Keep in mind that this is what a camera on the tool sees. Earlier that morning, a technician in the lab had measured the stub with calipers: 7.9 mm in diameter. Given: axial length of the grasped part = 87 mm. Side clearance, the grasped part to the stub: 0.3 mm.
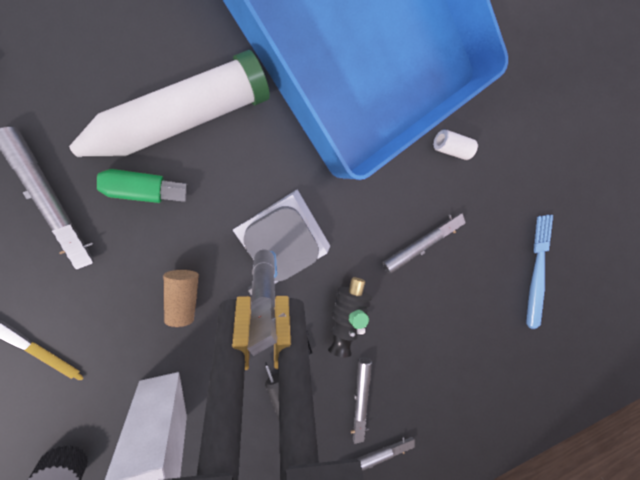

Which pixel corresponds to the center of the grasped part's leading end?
[264, 258]
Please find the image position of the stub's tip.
[271, 274]
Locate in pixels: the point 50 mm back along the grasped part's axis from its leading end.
[263, 297]
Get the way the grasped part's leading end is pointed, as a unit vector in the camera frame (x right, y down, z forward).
[-0.16, -0.30, 0.94]
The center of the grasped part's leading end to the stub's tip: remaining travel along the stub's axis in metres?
0.0039 m
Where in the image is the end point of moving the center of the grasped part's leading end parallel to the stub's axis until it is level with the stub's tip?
[264, 256]
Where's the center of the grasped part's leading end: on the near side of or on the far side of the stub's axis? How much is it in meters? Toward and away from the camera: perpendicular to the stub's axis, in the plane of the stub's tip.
Near side, 0.0122 m
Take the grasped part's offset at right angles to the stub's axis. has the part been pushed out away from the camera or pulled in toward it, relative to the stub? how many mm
pulled in toward the camera, 12.2 mm
